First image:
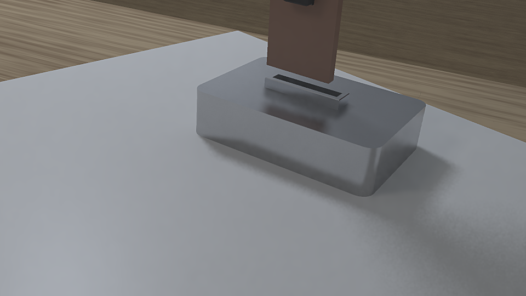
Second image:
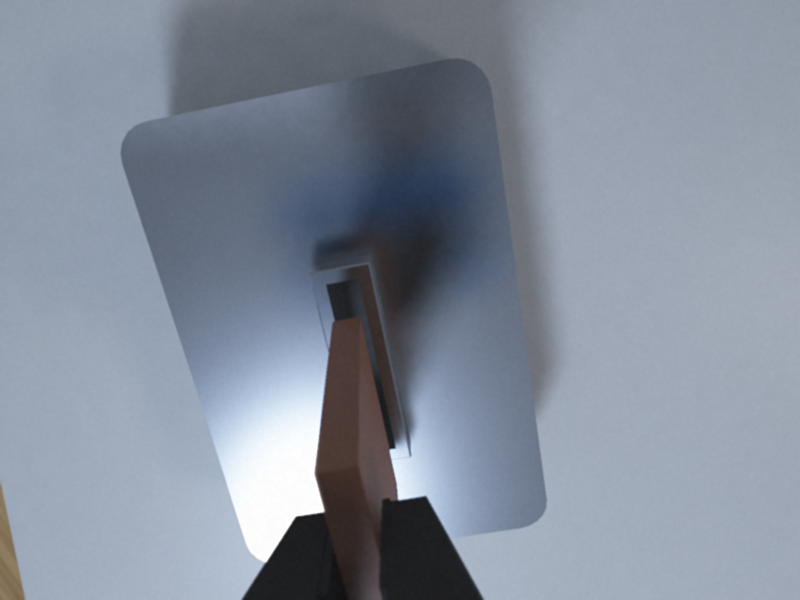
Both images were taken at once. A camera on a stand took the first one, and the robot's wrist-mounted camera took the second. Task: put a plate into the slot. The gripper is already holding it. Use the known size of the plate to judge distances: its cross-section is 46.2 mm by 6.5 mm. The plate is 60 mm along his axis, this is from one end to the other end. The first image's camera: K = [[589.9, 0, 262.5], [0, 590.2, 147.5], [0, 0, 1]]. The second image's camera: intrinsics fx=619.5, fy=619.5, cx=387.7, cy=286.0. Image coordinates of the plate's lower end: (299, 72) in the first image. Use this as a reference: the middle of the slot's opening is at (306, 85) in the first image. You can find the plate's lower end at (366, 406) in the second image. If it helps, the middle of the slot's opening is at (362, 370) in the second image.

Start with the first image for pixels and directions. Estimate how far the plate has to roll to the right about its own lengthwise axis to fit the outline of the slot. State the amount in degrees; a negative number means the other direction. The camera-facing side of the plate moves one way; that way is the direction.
0

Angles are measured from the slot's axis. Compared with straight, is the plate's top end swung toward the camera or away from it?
The top end is swung toward the camera.

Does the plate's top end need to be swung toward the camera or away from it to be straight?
The top end needs to be swung away from the camera.

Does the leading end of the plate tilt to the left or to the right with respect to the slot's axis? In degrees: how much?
Right, 1°

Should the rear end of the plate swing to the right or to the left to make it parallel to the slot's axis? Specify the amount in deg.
Right, 1°

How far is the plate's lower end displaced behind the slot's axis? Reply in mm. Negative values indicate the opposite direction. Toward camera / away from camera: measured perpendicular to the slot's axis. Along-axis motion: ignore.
+3

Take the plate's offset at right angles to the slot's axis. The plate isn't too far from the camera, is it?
Yes, it is.

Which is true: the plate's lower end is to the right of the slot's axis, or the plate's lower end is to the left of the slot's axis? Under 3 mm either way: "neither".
Left

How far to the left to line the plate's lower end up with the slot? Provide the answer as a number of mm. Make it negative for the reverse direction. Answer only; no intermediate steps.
-6

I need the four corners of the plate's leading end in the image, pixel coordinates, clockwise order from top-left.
(266, 64), (271, 61), (333, 80), (328, 84)

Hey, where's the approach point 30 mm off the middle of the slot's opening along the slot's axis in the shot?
(311, 40)

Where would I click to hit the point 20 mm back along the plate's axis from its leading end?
(301, 43)

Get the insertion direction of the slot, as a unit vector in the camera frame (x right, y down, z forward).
[-0.07, 0.88, 0.47]

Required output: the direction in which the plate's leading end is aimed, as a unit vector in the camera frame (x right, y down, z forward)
[-0.05, 0.85, 0.52]

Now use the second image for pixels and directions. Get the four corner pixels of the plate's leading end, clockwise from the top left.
(332, 321), (359, 316), (397, 483), (372, 488)

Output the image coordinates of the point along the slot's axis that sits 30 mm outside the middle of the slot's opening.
(354, 436)

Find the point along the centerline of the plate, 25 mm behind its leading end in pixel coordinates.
(367, 465)

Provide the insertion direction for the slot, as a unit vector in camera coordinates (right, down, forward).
[0.02, -0.32, 0.95]

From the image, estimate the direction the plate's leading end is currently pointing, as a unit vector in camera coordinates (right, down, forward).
[-0.04, -0.30, 0.95]

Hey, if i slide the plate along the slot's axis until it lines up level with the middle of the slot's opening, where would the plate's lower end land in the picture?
(367, 392)

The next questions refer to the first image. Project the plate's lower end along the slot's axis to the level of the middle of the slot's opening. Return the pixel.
(298, 82)
